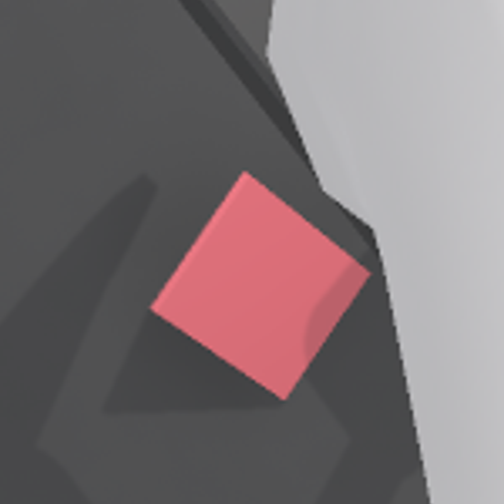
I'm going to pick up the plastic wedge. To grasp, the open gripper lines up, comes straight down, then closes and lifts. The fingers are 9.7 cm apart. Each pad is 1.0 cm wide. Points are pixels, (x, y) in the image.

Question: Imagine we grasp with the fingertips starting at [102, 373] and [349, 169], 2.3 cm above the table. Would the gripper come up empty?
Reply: No
